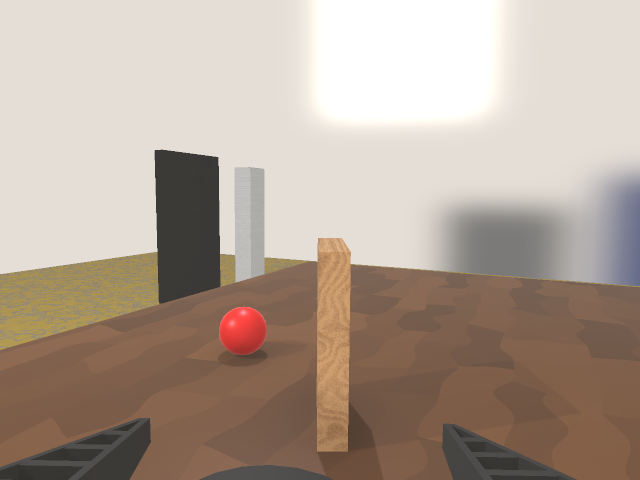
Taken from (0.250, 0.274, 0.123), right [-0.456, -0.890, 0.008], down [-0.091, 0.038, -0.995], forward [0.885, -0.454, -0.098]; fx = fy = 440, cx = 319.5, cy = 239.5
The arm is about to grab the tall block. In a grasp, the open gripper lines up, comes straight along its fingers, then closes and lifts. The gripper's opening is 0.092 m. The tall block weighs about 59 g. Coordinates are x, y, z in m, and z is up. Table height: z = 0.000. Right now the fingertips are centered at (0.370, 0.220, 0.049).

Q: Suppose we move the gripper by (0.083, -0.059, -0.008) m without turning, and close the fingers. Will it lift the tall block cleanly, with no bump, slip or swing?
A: Yes.

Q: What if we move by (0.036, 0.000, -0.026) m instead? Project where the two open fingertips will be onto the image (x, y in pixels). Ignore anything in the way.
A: (141, 449) and (375, 454)

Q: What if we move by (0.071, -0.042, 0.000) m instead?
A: (223, 344) and (407, 346)

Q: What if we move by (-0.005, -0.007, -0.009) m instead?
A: (177, 460) and (469, 466)

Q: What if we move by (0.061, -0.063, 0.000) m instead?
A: (270, 343) and (453, 346)
